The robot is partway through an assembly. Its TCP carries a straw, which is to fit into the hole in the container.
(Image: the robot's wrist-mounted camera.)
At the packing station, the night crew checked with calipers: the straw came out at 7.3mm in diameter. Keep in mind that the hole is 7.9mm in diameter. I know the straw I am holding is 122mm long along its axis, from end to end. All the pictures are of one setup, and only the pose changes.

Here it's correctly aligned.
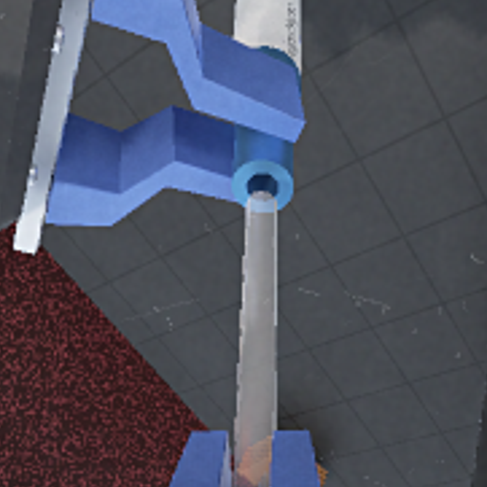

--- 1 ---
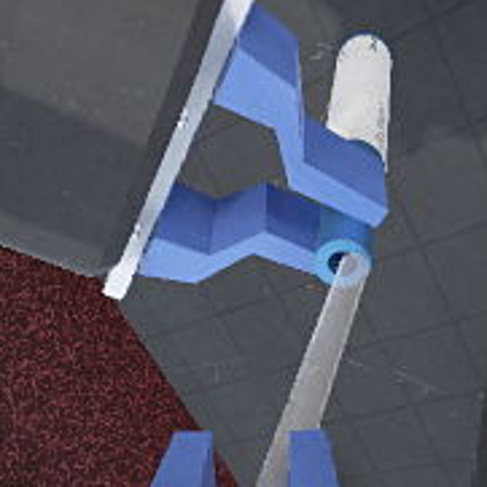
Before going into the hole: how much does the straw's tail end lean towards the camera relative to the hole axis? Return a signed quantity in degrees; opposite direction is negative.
6
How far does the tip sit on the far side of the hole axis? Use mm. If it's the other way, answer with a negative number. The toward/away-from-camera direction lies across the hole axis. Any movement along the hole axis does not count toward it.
-4.6
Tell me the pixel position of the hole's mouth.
[342, 264]
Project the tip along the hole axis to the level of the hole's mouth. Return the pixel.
[356, 250]

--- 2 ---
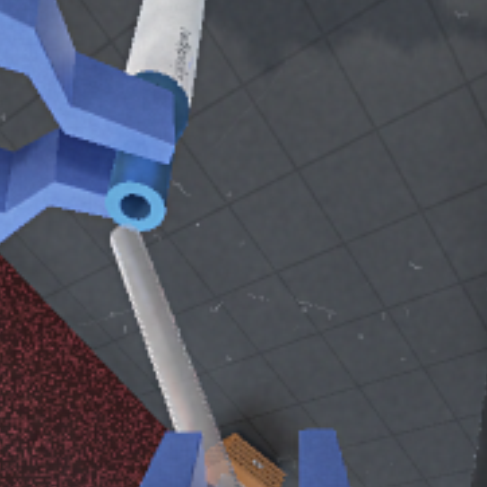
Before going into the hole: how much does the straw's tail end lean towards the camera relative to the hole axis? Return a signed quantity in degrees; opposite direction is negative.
11
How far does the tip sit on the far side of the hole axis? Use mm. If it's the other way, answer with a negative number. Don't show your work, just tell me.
-3.9
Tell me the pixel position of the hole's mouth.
[135, 207]
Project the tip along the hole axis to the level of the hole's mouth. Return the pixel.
[134, 193]

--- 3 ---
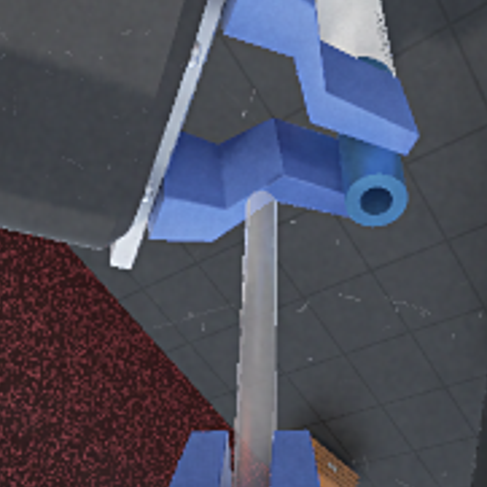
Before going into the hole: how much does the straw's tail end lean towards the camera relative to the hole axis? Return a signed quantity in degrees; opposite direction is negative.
0
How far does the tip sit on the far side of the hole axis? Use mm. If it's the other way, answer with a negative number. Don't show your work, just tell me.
-1.9
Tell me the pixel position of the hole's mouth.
[376, 201]
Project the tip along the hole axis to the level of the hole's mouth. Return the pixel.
[262, 203]

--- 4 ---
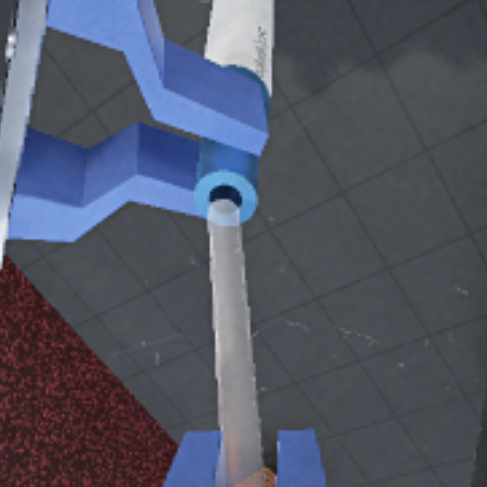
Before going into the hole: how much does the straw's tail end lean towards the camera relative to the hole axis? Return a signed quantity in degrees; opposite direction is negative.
-1
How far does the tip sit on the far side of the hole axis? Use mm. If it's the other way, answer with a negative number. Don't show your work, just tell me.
1.9
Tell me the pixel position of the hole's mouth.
[225, 199]
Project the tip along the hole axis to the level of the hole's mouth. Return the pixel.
[224, 206]

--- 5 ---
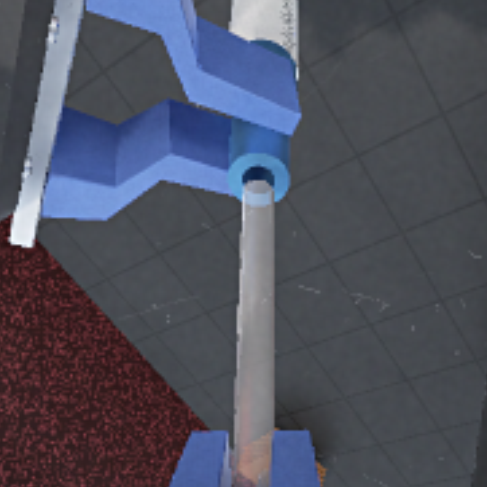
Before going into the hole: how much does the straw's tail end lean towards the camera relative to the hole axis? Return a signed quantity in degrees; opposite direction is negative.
-2
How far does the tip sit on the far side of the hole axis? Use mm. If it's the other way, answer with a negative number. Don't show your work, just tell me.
-2.1
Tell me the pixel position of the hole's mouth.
[258, 180]
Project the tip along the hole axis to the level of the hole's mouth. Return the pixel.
[259, 172]

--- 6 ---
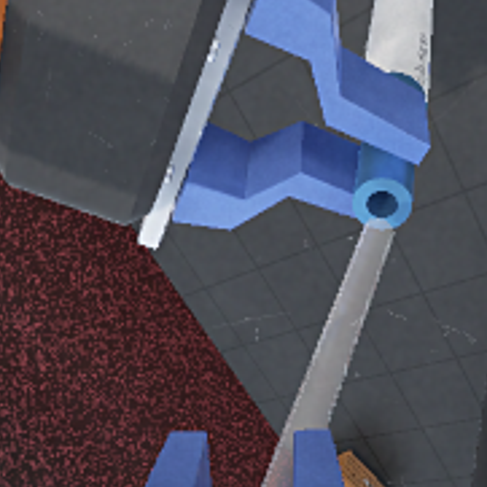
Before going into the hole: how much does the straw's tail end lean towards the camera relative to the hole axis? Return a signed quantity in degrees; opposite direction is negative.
2
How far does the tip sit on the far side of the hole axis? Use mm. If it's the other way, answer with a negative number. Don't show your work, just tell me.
-0.3
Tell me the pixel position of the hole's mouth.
[382, 204]
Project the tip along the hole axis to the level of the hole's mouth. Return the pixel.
[381, 203]
